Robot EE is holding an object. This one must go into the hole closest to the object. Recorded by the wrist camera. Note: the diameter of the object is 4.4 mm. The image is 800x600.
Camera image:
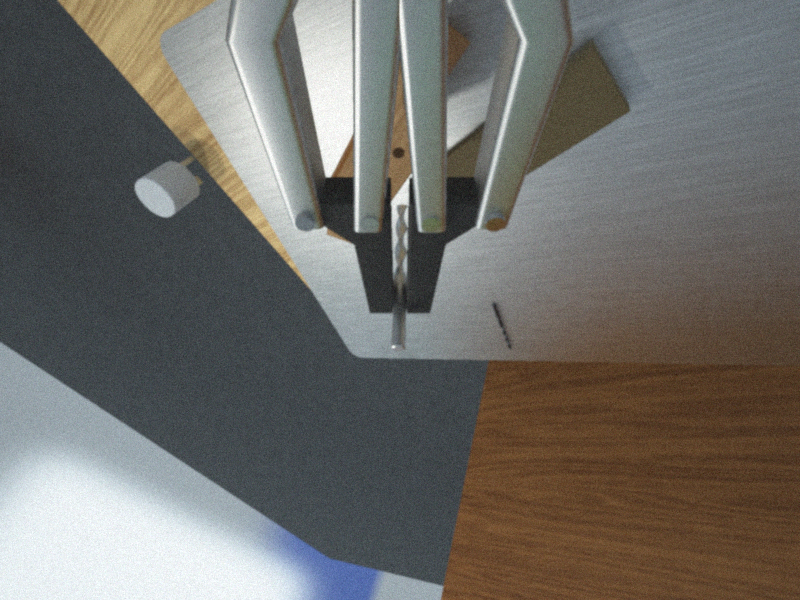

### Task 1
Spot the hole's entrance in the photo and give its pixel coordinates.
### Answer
(398, 153)
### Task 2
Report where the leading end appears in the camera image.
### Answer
(402, 206)
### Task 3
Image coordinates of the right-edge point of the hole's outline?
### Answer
(405, 153)
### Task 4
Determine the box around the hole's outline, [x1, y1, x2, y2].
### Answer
[392, 147, 405, 158]
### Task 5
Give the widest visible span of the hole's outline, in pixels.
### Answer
12
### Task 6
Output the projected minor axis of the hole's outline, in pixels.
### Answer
11
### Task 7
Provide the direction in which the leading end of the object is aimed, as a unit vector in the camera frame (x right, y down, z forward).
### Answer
[0.02, -0.87, 0.49]
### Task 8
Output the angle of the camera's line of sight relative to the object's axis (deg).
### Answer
47
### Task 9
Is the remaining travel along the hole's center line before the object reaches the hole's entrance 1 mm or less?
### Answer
no
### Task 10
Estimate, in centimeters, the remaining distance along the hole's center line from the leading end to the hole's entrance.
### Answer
3.5 cm
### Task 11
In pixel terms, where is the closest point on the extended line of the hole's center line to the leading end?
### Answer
(398, 209)
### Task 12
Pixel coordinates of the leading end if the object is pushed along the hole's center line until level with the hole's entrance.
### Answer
(401, 150)
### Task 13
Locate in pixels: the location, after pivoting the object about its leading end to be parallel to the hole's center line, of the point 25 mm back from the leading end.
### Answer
(402, 256)
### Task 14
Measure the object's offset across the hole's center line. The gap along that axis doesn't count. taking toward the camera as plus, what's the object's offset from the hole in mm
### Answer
+2 mm
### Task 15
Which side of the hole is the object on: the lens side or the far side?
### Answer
the lens side
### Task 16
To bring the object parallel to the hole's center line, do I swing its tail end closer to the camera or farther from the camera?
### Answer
closer
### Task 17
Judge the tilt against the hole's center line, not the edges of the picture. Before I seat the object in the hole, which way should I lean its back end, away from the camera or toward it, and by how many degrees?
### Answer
Toward the camera, by 5 degrees.
